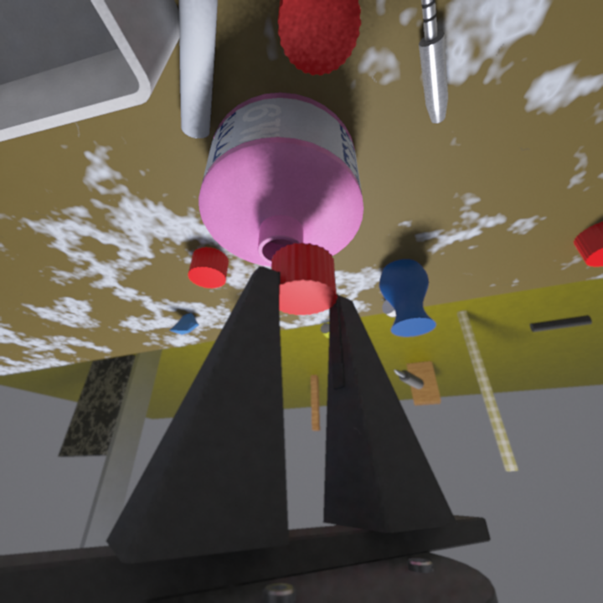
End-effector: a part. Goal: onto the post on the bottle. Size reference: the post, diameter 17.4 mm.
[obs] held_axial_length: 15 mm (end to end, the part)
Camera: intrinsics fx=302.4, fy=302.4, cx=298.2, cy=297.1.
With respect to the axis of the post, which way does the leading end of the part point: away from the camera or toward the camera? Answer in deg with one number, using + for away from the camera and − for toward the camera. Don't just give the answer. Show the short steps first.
If it were straight, the part would be seen about 52° from end-on
It's seen about 52° from end-on
Its back end leans 52 - 52 = 0°
Final answer: 0
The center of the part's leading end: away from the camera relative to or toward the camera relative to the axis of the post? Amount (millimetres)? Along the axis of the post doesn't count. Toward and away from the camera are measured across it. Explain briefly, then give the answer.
Leading end at (302, 263), post at (280, 251)
Gap along the axis ≈ 6.2 mm
Pushed straight on, it lands at (302, 250)
Its miss has a component of 1.9 px toward the camera
Scale that way ≈ 1.74 px/mm
Offset = 1.9 / 1.74 = 1.1 mm
Final answer: Toward, 1.1 mm
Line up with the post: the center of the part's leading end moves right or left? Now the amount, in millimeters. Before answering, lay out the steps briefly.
Leading end at (302, 263), post at (280, 251)
Gap along the axis ≈ 6.2 mm
Pushed straight on, it lands at (302, 250)
Its miss has a component of 21.8 px right
Scale that way ≈ 2.67 px/mm
Offset = 21.8 / 2.67 = 8.2 mm
Final answer: Left, 8.2 mm
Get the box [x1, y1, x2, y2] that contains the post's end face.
[257, 236, 303, 265]
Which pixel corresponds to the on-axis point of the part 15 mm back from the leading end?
(303, 299)
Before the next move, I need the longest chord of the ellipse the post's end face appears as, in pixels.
46 px
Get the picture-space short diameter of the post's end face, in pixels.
30 px
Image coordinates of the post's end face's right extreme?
(303, 252)
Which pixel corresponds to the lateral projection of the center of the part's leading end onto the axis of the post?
(280, 265)
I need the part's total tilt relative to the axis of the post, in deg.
0°
